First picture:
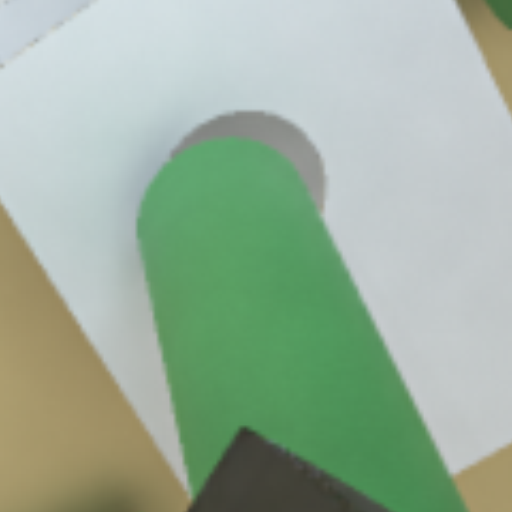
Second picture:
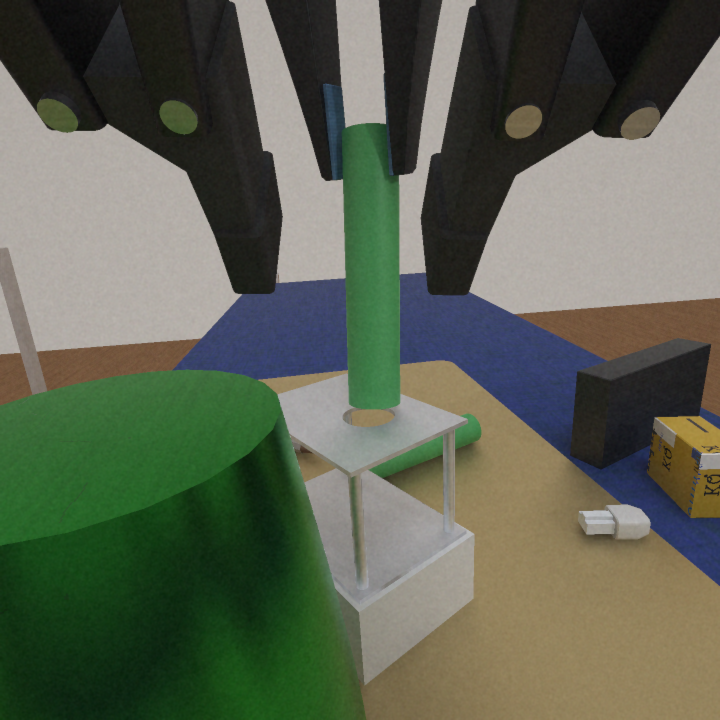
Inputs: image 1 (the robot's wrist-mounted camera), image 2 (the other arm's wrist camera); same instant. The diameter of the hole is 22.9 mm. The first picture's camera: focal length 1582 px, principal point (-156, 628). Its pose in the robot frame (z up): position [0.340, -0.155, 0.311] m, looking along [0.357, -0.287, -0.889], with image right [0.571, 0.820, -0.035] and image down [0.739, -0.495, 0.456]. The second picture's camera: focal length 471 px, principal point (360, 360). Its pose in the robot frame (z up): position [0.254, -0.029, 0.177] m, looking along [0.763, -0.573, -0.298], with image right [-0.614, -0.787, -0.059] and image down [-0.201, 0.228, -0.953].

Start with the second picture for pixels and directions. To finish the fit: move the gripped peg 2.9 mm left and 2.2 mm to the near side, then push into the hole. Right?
No. Swing the gripped peg's rear end 2 degrees left and 7 degrees to the near side, pivoting on its tip. Then make that move, and push it straight in.
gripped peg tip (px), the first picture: (222, 222)
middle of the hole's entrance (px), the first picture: (240, 198)
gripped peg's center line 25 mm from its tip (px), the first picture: (247, 294)
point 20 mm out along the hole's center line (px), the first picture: (270, 233)
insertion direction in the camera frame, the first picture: [0.04, -0.46, 0.89]
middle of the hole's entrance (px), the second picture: (368, 415)
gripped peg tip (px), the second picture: (374, 402)
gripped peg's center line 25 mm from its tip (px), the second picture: (373, 345)
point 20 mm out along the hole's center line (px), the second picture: (366, 372)
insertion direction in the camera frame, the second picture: [0.06, 0.95, 0.30]
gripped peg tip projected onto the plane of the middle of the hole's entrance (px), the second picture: (375, 412)
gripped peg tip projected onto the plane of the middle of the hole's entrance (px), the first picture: (215, 213)

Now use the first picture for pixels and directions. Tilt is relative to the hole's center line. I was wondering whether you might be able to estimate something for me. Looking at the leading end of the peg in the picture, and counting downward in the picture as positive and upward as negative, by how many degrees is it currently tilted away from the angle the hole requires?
-7°
